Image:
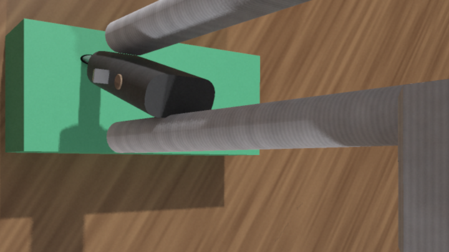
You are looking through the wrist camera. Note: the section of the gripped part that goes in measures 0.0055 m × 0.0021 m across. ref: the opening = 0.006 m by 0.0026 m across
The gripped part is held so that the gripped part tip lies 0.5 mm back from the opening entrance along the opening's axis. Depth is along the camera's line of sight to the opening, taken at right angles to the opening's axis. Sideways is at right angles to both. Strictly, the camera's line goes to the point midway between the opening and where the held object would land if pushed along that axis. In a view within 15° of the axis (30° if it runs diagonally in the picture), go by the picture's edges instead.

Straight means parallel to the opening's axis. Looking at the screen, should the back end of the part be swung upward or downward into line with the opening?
upward
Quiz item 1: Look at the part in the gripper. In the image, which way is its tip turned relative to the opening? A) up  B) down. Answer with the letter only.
A
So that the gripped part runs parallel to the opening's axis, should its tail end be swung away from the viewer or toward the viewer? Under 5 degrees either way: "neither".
Away
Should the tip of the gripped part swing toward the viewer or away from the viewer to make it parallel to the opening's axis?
Toward
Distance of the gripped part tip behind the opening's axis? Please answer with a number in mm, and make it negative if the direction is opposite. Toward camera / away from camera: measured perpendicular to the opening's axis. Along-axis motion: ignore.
0.0
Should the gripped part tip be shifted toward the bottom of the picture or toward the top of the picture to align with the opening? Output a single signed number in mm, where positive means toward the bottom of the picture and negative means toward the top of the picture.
0.0
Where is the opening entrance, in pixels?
[91, 59]
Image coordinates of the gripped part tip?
[92, 59]
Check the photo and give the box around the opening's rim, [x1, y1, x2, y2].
[80, 54, 102, 65]
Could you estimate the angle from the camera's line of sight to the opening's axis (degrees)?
26
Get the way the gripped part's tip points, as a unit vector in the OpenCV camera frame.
[-0.47, -0.34, 0.81]
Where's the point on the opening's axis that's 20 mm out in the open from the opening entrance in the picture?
[129, 42]
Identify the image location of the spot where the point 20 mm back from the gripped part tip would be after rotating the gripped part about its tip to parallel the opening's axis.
[130, 41]
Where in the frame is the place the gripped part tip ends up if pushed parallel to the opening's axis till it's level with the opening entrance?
[91, 59]
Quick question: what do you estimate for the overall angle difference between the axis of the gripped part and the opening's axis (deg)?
20
